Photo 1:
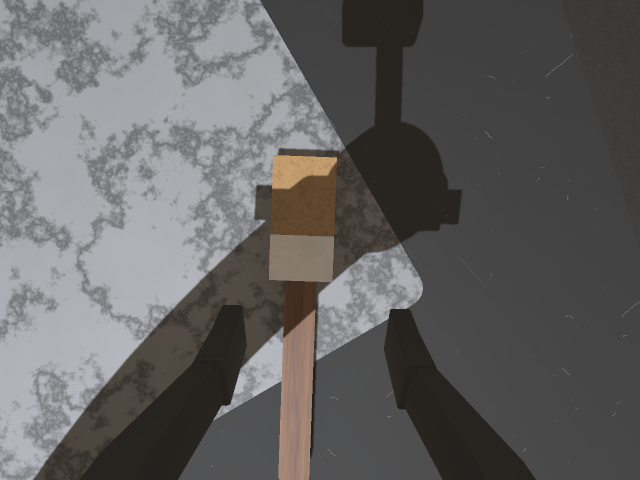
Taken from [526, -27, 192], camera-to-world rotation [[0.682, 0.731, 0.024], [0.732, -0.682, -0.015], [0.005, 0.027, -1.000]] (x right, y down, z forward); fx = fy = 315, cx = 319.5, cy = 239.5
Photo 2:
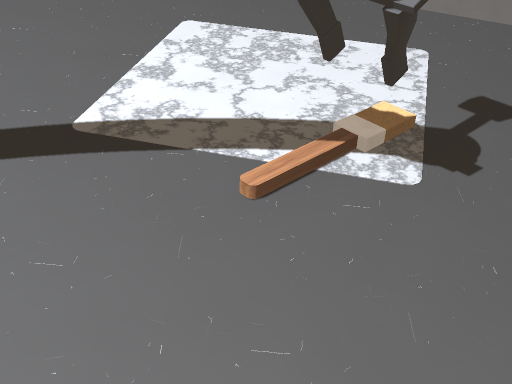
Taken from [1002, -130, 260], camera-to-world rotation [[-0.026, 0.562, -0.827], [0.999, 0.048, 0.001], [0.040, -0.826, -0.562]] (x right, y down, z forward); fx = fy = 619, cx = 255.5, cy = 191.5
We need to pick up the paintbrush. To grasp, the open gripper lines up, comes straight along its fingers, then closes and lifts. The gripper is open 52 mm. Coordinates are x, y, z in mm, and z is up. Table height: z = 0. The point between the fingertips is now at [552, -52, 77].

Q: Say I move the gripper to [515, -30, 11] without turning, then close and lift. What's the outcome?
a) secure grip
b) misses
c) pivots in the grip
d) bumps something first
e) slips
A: a

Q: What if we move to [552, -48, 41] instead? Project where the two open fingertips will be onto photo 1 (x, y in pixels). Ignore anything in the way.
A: [267, 299] and [375, 301]

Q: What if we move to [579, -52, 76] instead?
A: [296, 378] and [435, 382]
